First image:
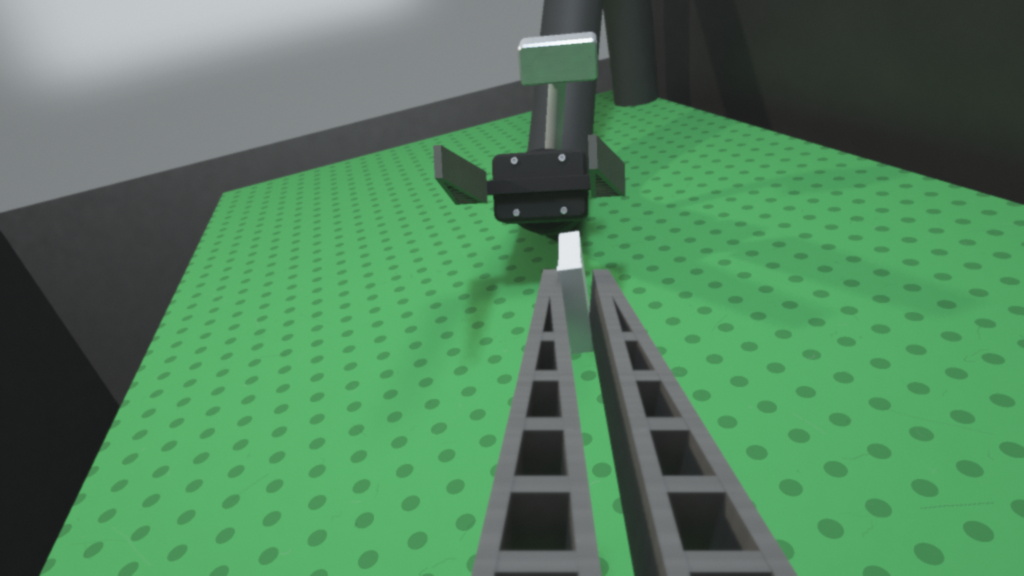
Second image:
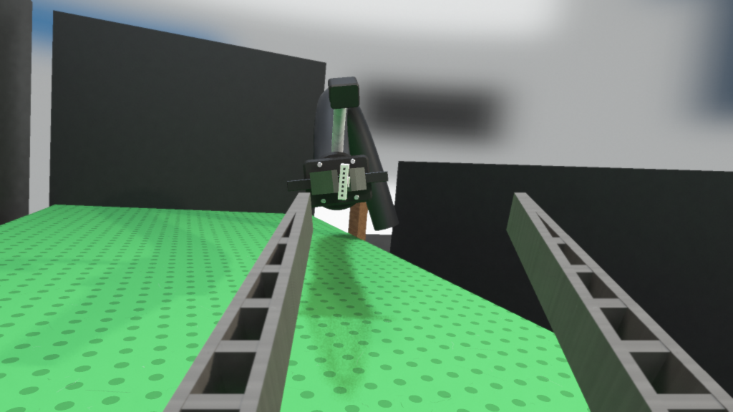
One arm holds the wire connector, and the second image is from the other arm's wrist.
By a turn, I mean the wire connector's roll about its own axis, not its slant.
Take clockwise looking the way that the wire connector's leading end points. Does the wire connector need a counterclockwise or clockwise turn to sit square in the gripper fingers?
Clockwise
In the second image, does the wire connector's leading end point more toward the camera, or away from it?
Toward
